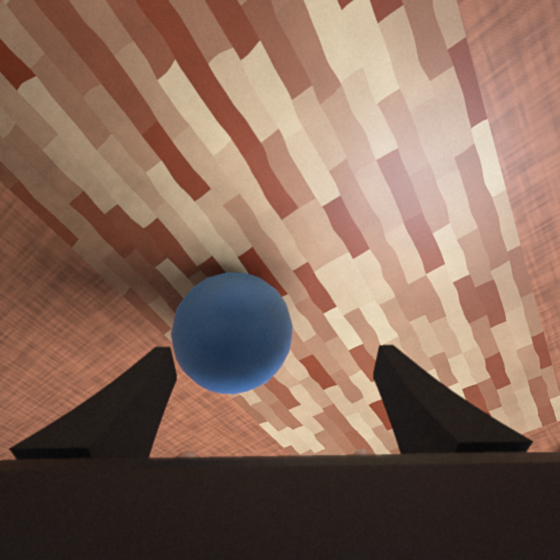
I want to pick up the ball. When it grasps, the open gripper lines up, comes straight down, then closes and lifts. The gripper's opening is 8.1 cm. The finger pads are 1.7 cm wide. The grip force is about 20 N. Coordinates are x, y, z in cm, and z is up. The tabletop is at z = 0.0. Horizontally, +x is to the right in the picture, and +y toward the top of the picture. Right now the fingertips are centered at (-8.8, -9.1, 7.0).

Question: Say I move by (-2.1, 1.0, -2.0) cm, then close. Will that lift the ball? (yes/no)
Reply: no
